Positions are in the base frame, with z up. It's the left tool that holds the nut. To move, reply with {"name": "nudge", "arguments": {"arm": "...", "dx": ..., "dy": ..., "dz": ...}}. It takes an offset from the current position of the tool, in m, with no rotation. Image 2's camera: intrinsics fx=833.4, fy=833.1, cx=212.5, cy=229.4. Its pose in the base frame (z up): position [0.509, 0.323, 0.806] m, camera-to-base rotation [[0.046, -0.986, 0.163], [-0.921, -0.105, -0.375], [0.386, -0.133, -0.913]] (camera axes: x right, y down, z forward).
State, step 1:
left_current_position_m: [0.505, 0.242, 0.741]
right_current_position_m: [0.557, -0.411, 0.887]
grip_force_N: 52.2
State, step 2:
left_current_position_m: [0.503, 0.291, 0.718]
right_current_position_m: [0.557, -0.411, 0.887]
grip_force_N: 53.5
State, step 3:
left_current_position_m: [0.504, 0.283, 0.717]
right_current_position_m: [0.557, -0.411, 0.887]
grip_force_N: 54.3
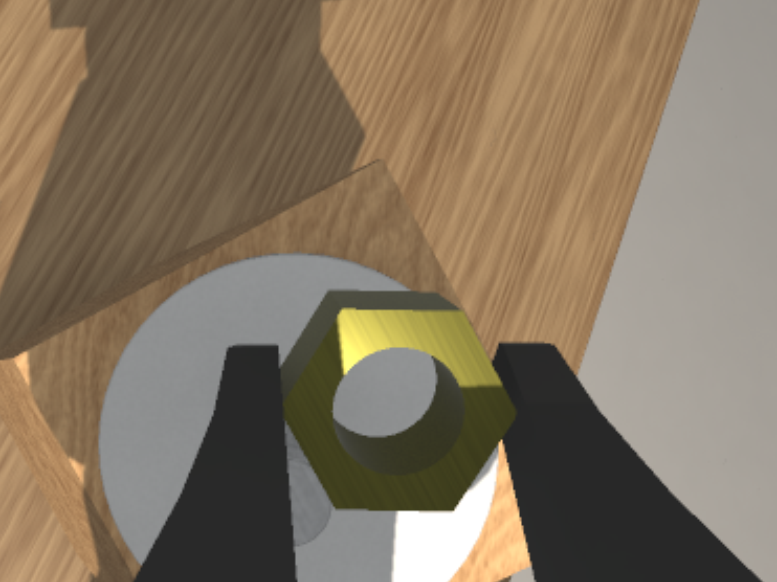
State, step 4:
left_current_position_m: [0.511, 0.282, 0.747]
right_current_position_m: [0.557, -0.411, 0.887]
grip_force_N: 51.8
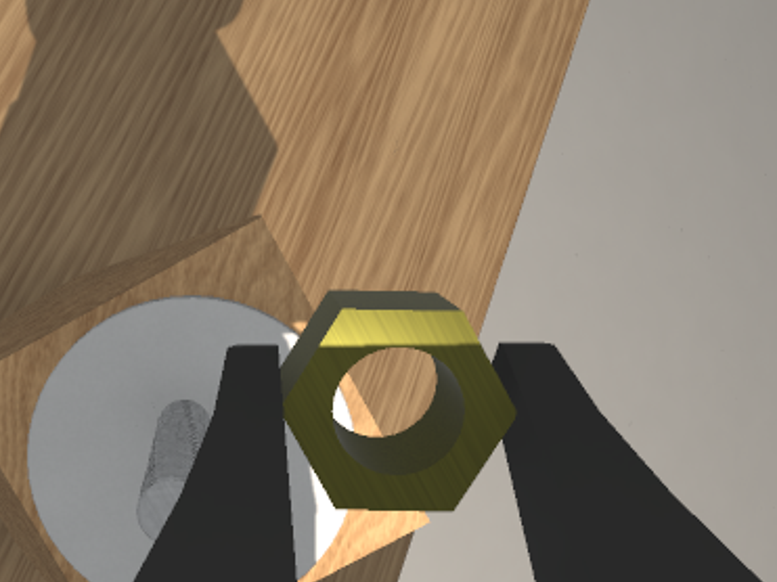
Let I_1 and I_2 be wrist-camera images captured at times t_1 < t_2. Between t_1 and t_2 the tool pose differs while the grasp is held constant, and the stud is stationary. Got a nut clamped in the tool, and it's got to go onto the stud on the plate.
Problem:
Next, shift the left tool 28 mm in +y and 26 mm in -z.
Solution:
{"name": "nudge", "arguments": {"arm": "left", "dx": 0.000, "dy": 0.028, "dz": -0.026}}
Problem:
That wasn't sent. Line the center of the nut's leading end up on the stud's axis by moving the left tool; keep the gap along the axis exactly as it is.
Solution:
{"name": "nudge", "arguments": {"arm": "left", "dx": -0.030, "dy": 0.015, "dz": -0.015}}
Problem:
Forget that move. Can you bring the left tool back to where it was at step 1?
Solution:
{"name": "nudge", "arguments": {"arm": "left", "dx": -0.006, "dy": -0.040, "dz": -0.006}}
